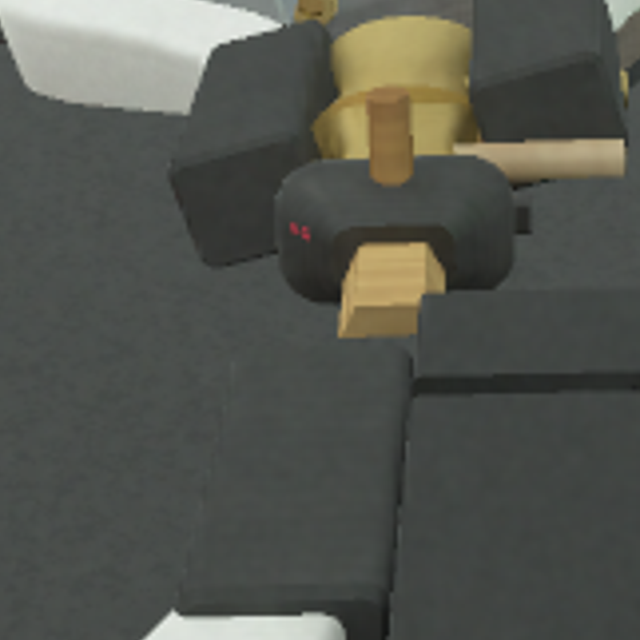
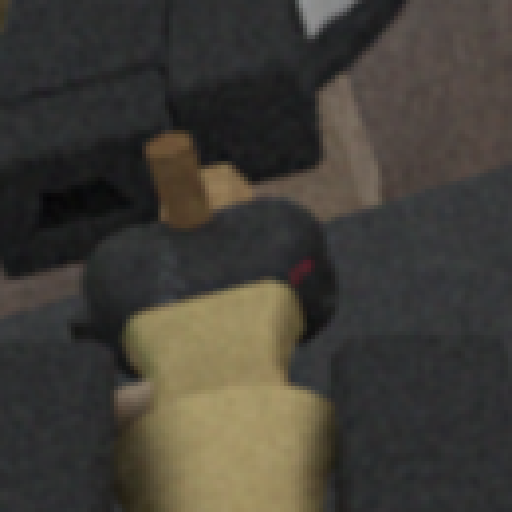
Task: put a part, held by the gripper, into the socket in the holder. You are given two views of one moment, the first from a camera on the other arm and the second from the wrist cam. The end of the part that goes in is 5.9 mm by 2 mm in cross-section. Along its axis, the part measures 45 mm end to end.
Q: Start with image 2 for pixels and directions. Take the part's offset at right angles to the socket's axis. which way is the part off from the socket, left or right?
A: right
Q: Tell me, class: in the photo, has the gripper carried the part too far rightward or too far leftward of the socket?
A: It has carried it too far rightward.
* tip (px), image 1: [389, 320]
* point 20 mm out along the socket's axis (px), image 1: [538, 199]
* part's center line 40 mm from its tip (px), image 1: [407, 86]
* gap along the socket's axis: 3.1 mm
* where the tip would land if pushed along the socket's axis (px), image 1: [386, 347]
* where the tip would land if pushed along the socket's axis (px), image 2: [202, 164]
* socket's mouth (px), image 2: [80, 204]
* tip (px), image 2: [202, 184]
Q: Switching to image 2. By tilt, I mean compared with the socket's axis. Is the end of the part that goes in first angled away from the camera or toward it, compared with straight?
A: toward
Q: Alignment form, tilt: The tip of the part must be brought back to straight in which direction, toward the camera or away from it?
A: The tip must be brought back 3° away from the camera.
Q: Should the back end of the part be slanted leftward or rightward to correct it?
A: It should be slanted leftward.
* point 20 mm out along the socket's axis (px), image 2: [62, 355]
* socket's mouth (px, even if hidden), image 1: [540, 354]
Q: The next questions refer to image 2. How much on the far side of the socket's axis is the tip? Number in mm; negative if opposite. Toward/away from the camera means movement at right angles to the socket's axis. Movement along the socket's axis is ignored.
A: -3.5
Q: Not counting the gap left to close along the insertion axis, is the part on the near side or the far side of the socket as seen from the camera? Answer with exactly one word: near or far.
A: near
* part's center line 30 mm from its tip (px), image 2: [223, 452]
